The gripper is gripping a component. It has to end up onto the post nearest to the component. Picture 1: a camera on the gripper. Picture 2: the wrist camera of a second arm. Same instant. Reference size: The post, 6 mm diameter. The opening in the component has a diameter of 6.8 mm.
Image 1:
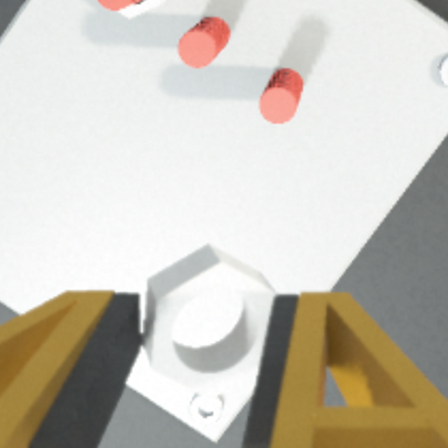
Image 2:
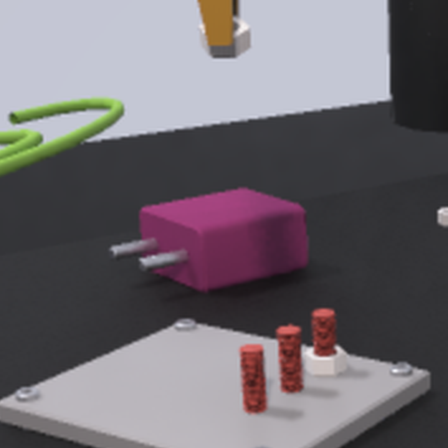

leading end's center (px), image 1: [202, 306]
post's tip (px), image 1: [277, 105]
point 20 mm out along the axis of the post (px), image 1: [264, 138]
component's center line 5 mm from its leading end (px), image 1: [215, 331]
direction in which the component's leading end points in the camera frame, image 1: [-0.38, -0.13, 0.92]
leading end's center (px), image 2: [226, 47]
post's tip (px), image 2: [251, 347]
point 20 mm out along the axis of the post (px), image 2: [246, 268]
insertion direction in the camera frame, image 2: [0.00, 0.93, 0.36]
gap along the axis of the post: 7.1 cm
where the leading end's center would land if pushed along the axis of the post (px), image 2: [246, 347]
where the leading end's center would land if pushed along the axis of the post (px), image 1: [277, 113]
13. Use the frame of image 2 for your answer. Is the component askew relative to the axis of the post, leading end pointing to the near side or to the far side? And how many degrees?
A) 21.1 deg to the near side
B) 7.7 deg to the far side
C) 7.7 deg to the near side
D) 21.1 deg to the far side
D
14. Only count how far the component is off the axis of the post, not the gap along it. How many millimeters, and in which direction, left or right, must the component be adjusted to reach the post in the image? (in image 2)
1 mm, right
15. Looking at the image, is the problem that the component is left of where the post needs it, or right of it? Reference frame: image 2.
It's left of it.
